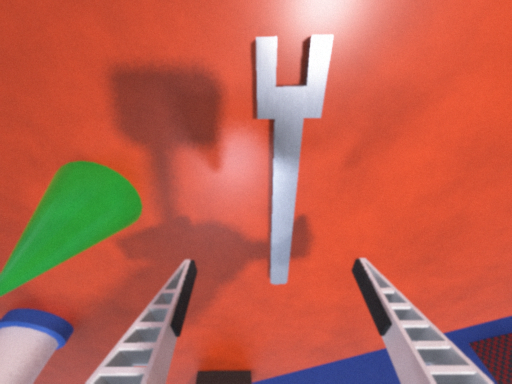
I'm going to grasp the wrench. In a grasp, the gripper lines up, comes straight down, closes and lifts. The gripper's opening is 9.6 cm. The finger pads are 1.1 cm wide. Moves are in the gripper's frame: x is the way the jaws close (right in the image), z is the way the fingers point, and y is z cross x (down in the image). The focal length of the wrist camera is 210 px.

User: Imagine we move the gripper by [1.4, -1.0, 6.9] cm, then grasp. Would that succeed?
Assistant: Yes.

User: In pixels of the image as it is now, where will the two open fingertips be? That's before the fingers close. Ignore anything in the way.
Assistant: [229, 190] and [341, 189]

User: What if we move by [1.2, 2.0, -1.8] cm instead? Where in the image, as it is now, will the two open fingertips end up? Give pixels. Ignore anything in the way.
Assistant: [214, 312] and [376, 311]

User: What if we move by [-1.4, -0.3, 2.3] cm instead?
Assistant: [183, 235] and [321, 234]

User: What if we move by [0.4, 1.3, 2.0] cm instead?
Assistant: [211, 254] and [344, 253]

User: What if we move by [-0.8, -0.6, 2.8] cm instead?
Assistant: [192, 227] and [328, 225]
